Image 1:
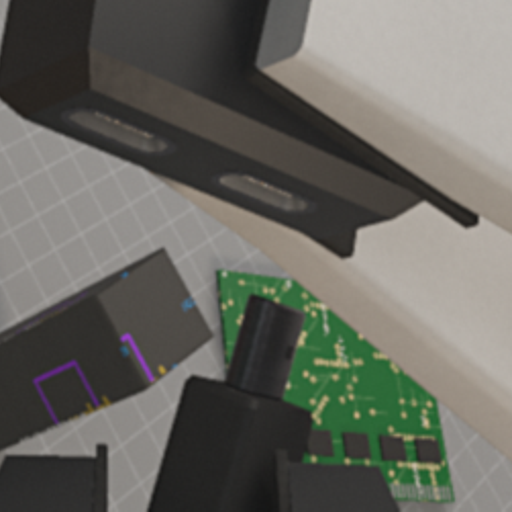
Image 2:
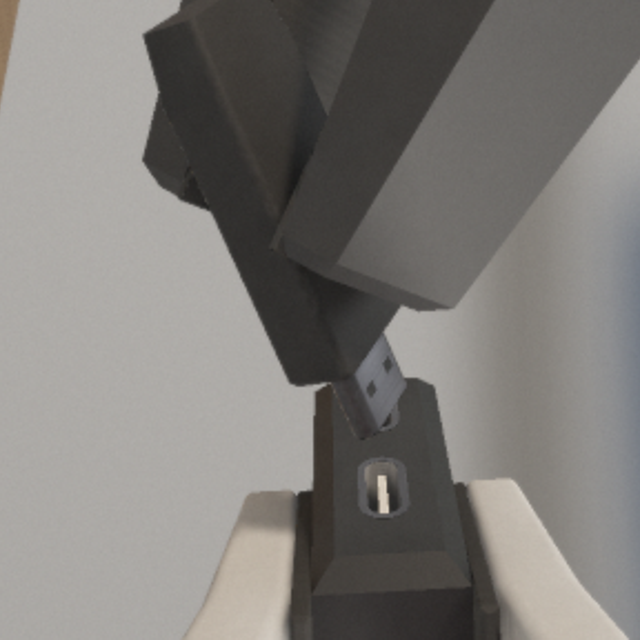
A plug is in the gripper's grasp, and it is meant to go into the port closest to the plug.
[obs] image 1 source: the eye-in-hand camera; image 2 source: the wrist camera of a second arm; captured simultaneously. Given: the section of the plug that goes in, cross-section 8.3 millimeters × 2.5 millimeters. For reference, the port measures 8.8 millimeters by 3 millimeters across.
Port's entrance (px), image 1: x=264, y=192
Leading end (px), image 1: x=278, y=302
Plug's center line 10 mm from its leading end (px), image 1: x=241, y=433
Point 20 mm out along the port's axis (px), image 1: x=247, y=456
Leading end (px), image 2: x=382, y=411
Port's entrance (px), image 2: x=382, y=486
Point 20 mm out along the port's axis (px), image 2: x=375, y=273
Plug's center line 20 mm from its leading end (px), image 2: x=292, y=209
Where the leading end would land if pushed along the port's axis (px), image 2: x=385, y=499
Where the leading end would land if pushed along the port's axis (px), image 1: x=284, y=200
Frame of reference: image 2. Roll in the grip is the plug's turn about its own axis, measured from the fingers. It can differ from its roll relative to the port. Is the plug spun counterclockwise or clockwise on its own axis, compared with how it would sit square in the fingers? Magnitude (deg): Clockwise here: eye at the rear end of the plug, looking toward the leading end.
Counterclockwise, 26.7 deg
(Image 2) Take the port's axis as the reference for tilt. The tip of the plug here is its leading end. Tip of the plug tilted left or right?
Right
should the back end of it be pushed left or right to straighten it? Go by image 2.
right
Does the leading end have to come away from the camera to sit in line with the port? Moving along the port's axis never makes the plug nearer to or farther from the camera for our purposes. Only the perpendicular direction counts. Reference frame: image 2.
Yes
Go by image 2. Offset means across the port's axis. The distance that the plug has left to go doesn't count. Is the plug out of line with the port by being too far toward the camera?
Yes
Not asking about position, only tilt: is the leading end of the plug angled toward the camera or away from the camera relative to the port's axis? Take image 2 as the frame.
Away
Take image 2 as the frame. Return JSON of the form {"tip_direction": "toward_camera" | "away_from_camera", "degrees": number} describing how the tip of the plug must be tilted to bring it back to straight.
{"tip_direction": "toward_camera", "degrees": 1.7}
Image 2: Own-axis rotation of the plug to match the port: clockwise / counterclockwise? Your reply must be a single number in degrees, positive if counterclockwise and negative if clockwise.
+27.8
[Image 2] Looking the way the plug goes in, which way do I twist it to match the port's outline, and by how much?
Counterclockwise, 27.8°
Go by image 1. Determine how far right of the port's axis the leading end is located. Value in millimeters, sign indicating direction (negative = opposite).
+1.7
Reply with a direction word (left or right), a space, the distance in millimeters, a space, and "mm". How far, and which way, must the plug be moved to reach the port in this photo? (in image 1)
left 1.7 mm
